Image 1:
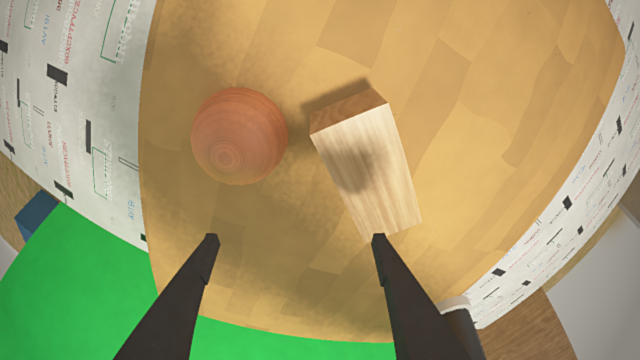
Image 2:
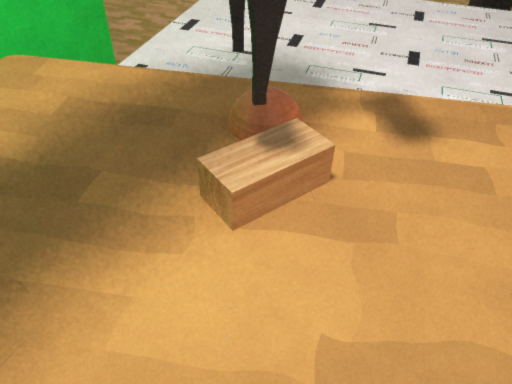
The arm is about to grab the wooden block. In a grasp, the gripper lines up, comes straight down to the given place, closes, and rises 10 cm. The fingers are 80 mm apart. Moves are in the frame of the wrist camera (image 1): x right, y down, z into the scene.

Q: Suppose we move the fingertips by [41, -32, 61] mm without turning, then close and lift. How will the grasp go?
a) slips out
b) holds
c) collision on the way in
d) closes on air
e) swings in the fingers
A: b

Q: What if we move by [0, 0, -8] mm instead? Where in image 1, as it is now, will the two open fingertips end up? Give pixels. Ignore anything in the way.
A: [213, 242] and [375, 242]

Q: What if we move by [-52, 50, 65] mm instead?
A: [198, 274] and [288, 279]
